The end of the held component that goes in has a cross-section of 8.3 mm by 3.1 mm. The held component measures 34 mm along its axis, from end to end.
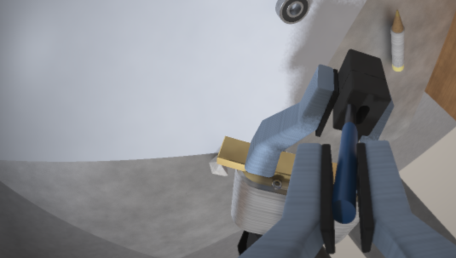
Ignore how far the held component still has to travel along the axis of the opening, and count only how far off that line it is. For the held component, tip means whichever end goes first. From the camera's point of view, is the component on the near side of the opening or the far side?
The near side.
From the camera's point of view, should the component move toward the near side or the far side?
Toward the far side.
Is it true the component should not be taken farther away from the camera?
No
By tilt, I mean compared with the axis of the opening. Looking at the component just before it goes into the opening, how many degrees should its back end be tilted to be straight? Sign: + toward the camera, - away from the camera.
-3°
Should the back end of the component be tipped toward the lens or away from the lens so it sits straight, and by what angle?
Away from the lens, 3°
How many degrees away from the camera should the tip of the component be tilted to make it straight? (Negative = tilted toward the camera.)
-3°
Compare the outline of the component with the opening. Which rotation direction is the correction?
Clockwise
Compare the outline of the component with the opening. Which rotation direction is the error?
Counterclockwise
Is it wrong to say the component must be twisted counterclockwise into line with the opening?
Yes
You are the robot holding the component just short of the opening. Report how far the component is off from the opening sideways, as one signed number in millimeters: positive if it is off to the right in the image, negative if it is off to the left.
-3 mm
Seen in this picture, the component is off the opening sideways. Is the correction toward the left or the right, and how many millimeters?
Toward the right, 3 mm
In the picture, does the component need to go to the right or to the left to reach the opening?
It needs to go to the right.
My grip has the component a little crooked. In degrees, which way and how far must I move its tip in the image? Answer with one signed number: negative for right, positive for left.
6°
